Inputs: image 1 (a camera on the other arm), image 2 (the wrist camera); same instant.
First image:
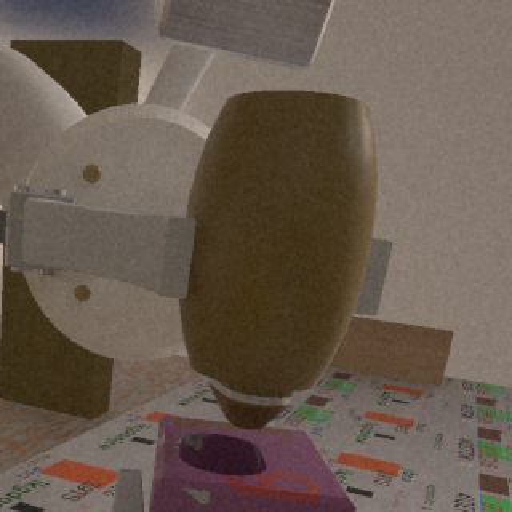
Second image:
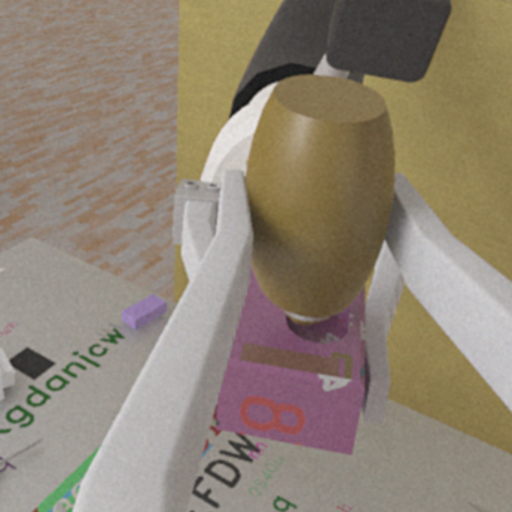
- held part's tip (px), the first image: (243, 422)
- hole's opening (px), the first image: (221, 452)
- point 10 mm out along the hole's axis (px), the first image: (230, 393)
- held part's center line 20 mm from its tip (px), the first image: (262, 304)
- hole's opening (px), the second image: (318, 309)
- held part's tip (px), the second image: (301, 311)
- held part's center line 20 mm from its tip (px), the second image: (311, 232)
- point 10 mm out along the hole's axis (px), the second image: (323, 273)
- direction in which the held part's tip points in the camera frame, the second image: [-0.04, 0.89, 0.46]
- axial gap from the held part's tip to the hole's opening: 3.8 mm
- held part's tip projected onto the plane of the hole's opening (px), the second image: (299, 325)
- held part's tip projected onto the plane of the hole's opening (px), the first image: (239, 443)

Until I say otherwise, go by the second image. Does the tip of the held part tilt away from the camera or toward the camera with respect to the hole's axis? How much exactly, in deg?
0°

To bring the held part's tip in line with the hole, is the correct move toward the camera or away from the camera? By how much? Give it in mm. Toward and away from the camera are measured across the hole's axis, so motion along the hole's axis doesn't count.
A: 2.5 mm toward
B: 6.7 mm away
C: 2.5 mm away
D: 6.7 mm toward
B

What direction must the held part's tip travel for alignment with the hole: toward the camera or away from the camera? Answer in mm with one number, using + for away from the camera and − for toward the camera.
6.7

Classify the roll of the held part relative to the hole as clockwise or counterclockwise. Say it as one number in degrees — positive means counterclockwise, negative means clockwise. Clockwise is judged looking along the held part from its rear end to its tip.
14

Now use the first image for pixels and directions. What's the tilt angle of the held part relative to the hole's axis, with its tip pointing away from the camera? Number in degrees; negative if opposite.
0
